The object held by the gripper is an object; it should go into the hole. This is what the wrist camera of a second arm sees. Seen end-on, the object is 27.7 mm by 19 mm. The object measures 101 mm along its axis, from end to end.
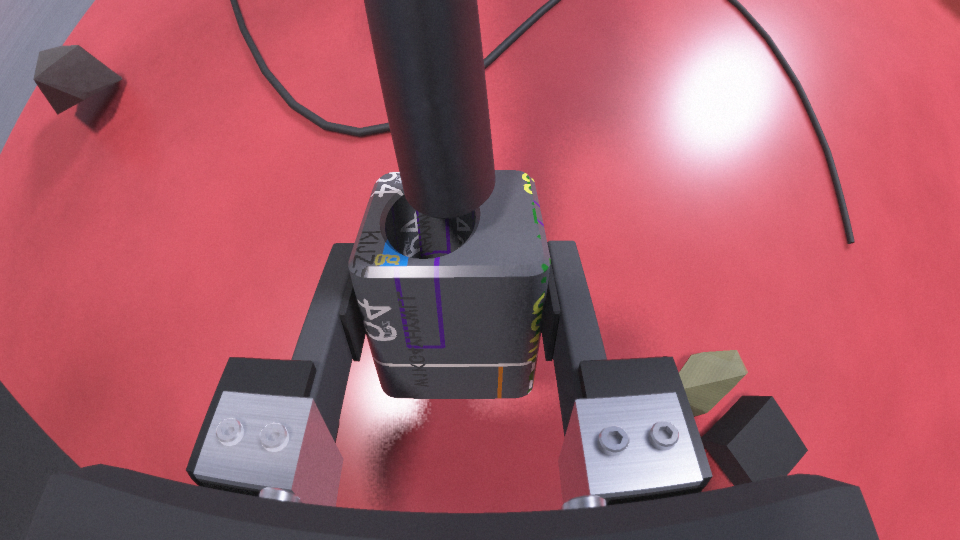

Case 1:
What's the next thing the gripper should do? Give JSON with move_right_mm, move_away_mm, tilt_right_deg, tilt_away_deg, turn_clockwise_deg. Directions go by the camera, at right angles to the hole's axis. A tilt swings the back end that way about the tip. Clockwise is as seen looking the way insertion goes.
{"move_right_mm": -4.6, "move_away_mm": 1.0, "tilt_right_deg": 6, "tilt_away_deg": 0, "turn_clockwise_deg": 5}

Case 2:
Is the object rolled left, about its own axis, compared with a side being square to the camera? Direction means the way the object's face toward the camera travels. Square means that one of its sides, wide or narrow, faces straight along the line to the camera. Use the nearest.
Yes

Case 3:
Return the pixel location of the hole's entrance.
(430, 214)

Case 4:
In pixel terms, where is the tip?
(449, 182)

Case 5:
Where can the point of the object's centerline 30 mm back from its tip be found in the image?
(427, 40)

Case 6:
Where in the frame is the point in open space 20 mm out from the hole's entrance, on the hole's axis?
(423, 129)

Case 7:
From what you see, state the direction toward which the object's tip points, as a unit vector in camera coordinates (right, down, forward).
[0.10, 0.75, 0.65]

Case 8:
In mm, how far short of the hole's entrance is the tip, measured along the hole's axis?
8.2 mm

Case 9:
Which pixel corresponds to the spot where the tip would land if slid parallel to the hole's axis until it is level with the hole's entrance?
(451, 215)
